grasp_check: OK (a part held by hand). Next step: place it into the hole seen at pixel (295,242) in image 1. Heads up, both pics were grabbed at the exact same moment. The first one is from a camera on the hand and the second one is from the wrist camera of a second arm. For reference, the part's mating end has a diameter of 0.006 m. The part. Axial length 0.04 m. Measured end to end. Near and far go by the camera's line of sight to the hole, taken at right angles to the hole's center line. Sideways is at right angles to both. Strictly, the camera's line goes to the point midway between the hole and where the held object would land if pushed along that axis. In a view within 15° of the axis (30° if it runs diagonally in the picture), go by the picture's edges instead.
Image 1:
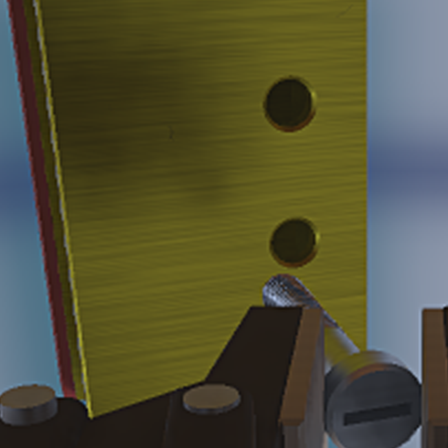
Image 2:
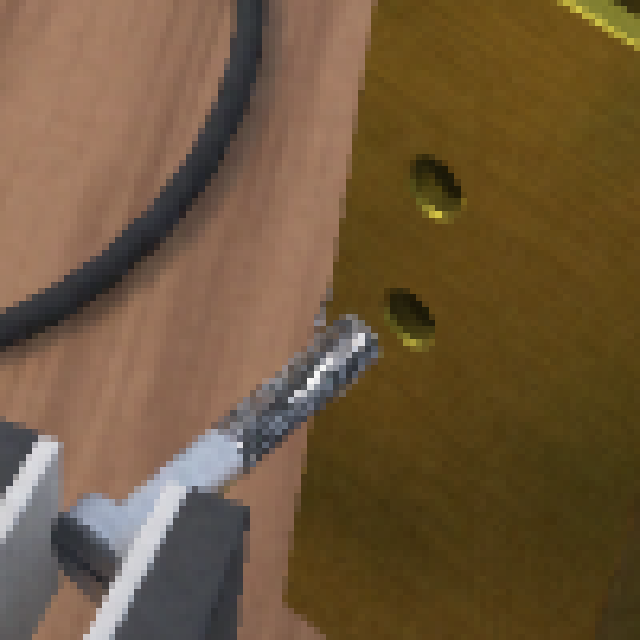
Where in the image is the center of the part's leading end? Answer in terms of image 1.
(282, 293)
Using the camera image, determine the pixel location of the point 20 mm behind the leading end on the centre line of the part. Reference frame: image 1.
(324, 346)
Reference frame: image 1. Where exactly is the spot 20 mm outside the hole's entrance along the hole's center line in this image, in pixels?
(334, 287)
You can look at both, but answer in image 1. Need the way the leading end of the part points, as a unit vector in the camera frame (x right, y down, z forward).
[-0.34, -0.39, 0.86]
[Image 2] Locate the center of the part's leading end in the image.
(359, 338)
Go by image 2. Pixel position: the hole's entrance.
(433, 188)
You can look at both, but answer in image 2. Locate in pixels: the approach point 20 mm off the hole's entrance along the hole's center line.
(315, 277)
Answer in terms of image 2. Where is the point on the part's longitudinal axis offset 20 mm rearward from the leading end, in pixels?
(230, 449)
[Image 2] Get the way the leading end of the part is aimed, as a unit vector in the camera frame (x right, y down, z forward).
[0.64, -0.50, 0.59]
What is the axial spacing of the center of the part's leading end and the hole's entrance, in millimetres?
22.2
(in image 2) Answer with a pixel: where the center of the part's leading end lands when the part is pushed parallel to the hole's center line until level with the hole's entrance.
(490, 234)
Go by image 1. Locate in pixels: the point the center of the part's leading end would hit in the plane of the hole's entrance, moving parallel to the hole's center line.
(242, 241)
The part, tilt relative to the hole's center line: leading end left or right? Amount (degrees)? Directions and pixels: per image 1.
1° right
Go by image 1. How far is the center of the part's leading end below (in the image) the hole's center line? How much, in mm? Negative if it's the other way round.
-1.2
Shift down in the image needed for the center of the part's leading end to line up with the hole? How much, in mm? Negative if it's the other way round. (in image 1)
1.2
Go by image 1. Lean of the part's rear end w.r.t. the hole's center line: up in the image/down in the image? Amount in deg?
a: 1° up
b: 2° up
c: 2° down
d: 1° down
b
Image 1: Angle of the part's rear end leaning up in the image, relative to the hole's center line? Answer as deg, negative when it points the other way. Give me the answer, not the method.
2
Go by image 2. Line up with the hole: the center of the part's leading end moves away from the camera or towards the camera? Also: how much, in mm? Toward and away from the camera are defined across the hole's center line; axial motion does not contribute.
2.8 mm away
